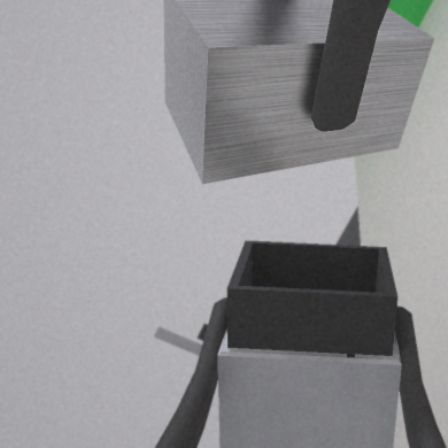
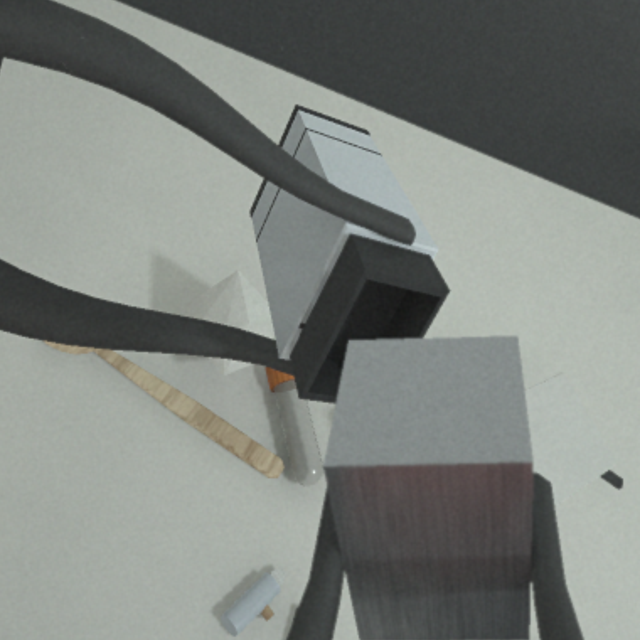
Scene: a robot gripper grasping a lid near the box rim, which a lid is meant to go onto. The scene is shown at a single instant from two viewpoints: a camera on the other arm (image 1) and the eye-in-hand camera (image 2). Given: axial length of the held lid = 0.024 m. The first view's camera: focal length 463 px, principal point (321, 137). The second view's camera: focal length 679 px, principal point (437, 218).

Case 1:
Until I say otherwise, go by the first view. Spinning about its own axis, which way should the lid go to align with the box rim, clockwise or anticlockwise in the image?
It should go clockwise.

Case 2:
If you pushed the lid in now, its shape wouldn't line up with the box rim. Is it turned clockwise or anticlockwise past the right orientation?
It's turned anticlockwise past it.

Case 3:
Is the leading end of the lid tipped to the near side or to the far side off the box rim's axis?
far side

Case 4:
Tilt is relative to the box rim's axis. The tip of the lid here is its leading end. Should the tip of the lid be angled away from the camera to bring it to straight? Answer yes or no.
no

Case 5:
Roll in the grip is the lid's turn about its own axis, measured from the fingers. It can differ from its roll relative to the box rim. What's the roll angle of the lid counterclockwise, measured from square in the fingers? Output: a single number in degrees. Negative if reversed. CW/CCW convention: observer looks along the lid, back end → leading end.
+3

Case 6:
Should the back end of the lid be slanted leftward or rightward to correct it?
It should be slanted leftward.

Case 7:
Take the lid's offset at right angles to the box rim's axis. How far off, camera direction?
1 mm too far from the camera.

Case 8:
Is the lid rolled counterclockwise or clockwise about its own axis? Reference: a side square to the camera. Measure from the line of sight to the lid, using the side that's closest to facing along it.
counterclockwise

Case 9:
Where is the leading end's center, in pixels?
(282, 126)

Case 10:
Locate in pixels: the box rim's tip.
(314, 265)

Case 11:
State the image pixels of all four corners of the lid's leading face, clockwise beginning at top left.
(165, 103), (335, 87), (397, 149), (202, 185)

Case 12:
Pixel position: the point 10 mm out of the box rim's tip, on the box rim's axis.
(315, 224)

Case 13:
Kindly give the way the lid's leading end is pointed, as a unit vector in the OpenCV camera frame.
[-0.17, 0.82, 0.55]

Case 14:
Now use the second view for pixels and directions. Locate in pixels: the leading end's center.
(440, 428)

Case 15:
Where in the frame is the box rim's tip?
(374, 345)

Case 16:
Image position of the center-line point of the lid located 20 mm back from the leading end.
(437, 534)

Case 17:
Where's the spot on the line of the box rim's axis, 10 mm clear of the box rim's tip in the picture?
(386, 377)

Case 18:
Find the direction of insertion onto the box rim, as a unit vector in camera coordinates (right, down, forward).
[-0.32, -0.49, 0.81]

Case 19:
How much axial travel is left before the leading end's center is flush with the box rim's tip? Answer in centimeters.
3.1 cm

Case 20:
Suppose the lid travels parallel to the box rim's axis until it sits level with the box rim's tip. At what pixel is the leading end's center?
(392, 317)

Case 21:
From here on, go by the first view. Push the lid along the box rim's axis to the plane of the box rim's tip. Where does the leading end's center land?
(279, 262)
